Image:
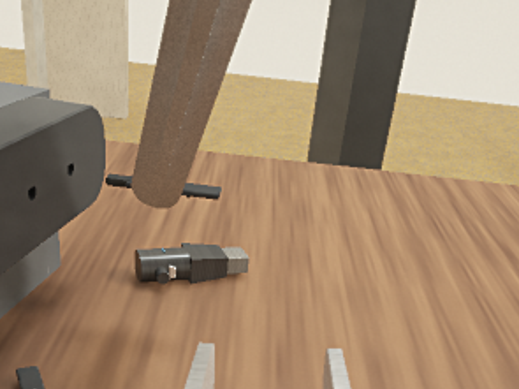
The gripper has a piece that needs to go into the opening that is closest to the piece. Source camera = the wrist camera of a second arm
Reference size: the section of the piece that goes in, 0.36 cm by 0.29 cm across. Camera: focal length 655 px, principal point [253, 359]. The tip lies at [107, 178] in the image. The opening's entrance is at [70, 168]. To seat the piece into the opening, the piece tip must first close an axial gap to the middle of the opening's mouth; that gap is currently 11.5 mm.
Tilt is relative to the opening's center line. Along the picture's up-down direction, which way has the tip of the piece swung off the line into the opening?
Downward
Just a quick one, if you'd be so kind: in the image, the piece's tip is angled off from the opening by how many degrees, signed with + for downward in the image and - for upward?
+2°
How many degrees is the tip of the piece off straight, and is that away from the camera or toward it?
5°, toward the camera
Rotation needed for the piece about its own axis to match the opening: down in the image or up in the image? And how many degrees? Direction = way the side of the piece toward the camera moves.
Unclear from this view: somewhere between 48° up and 15° down. A closer look or another angle would help.
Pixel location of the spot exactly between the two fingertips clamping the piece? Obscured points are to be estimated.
[155, 192]
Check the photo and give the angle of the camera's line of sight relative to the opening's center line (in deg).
65°
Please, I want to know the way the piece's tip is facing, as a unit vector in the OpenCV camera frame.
[-0.99, -0.14, 0.04]
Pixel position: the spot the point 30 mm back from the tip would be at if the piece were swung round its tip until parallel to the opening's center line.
[207, 196]
